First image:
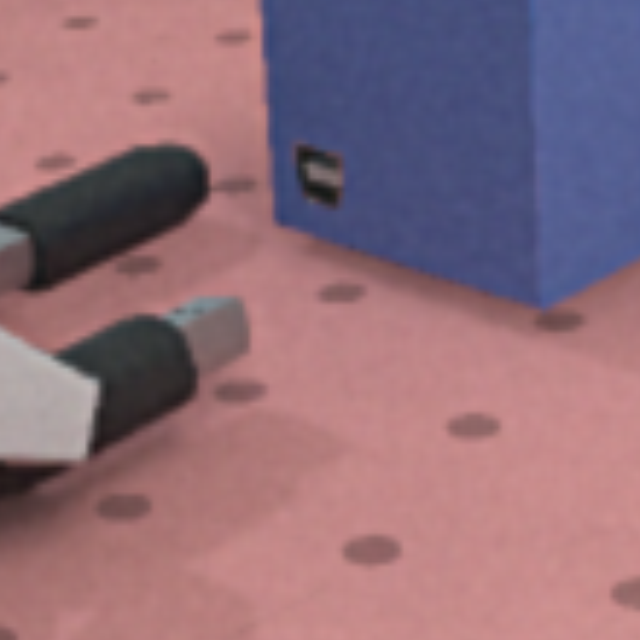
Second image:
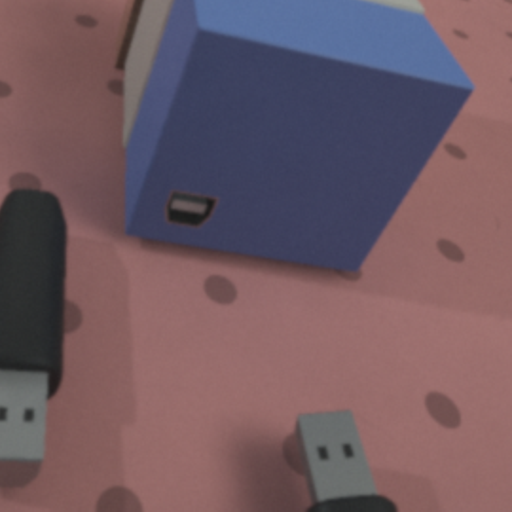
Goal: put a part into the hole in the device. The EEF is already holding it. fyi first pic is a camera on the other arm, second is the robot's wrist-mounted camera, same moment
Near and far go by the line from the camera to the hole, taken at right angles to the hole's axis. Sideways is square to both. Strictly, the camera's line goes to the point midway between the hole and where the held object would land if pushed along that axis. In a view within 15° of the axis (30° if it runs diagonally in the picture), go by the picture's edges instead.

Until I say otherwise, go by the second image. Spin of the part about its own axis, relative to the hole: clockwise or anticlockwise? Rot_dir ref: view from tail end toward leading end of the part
anticlockwise
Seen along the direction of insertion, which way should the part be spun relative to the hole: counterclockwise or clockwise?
It should be spun clockwise.
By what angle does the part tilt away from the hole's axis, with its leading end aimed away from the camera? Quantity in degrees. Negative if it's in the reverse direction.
-1
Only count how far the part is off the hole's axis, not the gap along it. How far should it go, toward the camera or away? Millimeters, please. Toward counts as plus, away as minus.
+11 mm
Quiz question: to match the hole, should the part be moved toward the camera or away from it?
Toward it
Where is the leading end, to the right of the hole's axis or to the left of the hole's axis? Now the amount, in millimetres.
right, 16 mm
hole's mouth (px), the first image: (319, 176)
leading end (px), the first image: (228, 323)
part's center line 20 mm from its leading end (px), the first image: (112, 383)
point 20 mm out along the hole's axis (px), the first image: (213, 222)
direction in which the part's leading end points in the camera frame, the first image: [0.54, -0.26, 0.80]
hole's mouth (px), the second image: (189, 209)
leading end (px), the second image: (321, 424)
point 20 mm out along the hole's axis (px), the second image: (197, 301)
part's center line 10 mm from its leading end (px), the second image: (341, 498)
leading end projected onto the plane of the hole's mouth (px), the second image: (278, 236)
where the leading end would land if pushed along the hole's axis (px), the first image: (424, 230)
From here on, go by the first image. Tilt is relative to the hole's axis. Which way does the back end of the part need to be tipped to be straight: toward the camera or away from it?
The back end needs to be tipped away from the camera.
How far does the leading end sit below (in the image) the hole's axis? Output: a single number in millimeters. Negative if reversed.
12
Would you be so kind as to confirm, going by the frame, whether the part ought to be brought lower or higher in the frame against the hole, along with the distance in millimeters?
Higher, 12 mm
